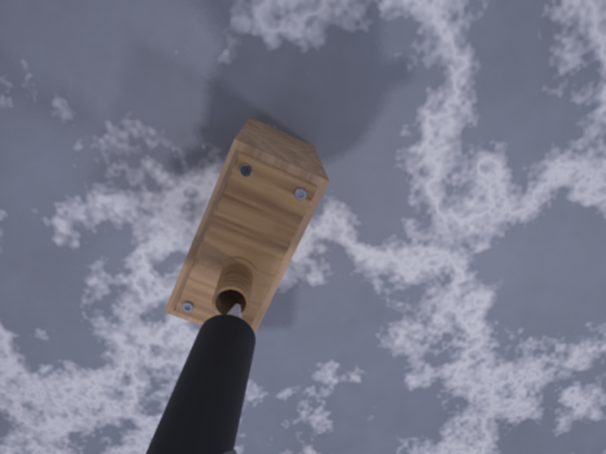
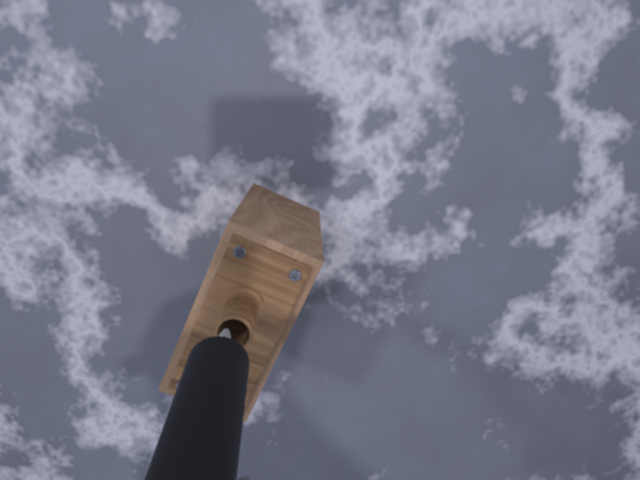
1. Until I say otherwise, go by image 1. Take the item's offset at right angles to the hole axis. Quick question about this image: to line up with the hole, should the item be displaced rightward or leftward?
It should be displaced leftward.
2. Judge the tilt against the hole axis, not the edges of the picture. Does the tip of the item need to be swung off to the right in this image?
No.
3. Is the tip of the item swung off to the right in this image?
Yes.
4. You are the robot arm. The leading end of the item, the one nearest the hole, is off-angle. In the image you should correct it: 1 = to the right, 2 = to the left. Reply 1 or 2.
2
